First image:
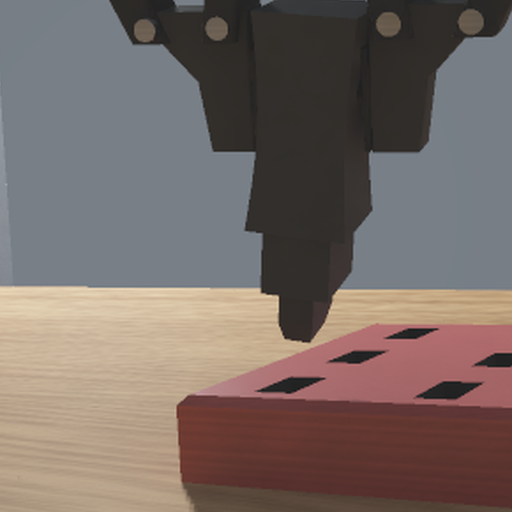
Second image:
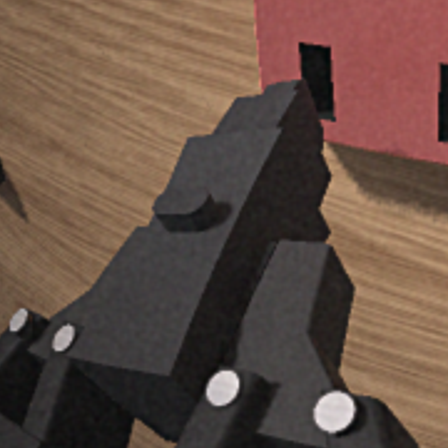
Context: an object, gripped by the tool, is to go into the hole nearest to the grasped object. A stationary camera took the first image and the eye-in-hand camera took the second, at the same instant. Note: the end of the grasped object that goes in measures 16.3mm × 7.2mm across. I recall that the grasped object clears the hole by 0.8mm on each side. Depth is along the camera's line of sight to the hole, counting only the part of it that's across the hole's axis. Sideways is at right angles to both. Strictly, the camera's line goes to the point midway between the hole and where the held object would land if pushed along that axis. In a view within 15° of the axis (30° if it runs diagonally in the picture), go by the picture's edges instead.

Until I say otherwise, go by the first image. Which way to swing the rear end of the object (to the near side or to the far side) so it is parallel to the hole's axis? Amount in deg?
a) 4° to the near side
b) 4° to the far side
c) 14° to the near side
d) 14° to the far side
d
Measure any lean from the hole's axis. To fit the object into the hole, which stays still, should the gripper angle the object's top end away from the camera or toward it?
Angle the top end 14 degrees away from the camera.
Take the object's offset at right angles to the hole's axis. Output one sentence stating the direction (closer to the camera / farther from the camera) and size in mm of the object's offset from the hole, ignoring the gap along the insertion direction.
The object is 1.4 mm closer to the camera.
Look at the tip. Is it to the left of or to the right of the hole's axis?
Right
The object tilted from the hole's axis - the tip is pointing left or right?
Left
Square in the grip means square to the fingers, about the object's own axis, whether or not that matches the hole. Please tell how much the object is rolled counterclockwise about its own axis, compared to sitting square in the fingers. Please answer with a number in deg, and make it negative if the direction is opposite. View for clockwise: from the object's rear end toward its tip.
0
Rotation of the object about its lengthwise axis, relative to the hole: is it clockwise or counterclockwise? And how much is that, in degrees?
9° counterclockwise
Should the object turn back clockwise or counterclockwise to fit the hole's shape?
clockwise
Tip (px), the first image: [305, 330]
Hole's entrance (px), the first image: [291, 384]
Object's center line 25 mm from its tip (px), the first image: [310, 215]
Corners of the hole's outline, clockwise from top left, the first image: [253, 392], [291, 376], [328, 377], [291, 393]
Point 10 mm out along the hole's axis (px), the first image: [288, 337]
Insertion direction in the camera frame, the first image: [0.06, 1.00, 0.05]
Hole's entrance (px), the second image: [316, 82]
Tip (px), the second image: [303, 104]
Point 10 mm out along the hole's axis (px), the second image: [292, 100]
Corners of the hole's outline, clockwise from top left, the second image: [298, 42], [331, 46], [335, 122], [304, 116]
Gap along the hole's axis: 11.4 mm
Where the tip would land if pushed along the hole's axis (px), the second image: [330, 83]
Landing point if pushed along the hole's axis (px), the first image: [308, 385]
